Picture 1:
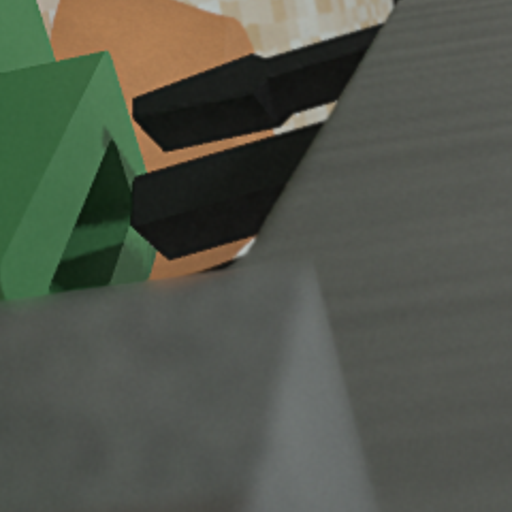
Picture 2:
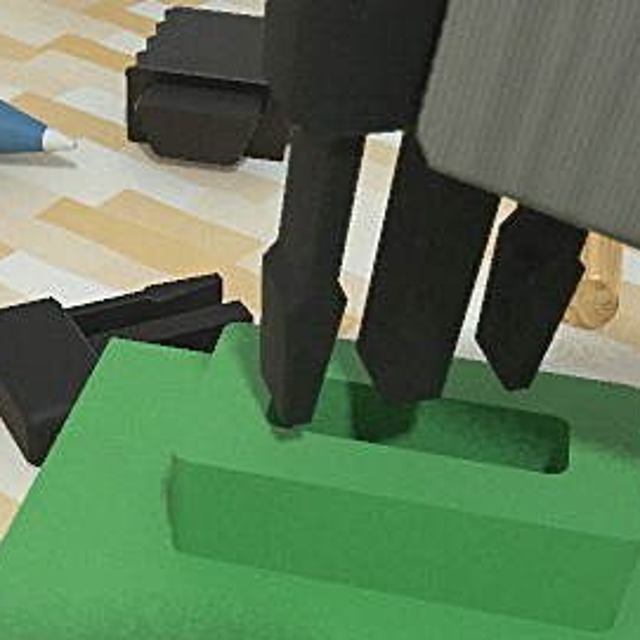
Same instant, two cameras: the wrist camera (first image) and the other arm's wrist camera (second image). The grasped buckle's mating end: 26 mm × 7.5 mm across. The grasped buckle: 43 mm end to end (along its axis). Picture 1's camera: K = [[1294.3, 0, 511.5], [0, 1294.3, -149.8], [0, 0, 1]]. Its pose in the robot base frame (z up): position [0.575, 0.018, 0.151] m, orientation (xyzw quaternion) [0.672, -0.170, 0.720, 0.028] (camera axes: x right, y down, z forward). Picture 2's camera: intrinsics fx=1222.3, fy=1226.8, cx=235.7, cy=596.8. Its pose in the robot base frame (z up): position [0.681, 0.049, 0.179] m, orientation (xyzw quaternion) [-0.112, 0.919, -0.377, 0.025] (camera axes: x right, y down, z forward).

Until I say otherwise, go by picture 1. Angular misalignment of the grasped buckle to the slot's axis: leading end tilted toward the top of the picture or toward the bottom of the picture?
Down

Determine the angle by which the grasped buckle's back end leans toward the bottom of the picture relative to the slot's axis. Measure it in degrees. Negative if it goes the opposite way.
-4

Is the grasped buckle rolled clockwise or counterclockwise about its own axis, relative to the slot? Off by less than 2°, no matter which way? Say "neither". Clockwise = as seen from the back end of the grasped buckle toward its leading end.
Counterclockwise

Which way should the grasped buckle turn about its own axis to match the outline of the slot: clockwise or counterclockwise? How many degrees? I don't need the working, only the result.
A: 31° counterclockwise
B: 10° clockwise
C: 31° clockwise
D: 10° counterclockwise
C

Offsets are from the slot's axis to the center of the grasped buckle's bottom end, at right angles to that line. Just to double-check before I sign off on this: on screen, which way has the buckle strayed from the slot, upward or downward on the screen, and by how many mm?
Upward, 1.2 mm

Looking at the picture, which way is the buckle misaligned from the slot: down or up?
Up

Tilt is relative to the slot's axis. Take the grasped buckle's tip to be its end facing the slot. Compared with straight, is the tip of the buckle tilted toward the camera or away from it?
The tip is tilted 7° away from the camera.

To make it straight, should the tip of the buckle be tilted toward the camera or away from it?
The tip should be tilted 7° toward the camera.

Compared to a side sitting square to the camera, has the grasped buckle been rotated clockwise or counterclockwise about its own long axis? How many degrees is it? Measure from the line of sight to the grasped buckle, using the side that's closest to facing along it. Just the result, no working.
Clockwise, 32°

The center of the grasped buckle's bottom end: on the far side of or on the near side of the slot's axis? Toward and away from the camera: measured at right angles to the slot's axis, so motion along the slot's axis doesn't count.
Far side
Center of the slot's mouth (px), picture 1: [96, 245]
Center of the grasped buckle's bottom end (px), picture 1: [147, 220]
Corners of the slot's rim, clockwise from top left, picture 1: [112, 133], [136, 207], [75, 382], [45, 294]
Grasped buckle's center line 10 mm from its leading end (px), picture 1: [247, 191]
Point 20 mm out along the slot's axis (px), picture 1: [310, 198]
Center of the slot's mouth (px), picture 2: [418, 421]
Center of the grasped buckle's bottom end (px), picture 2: [396, 377]
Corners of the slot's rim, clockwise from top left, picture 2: [281, 369], [571, 418], [567, 477], [261, 424]
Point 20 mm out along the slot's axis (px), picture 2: [455, 217]
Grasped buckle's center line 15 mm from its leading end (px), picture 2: [433, 235]
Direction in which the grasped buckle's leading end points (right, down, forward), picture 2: [-0.09, 0.60, 0.80]
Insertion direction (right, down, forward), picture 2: [-0.04, 0.70, 0.71]
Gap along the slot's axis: 4.2 mm
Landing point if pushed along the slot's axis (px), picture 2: [389, 416]
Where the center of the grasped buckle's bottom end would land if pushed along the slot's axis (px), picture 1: [102, 230]
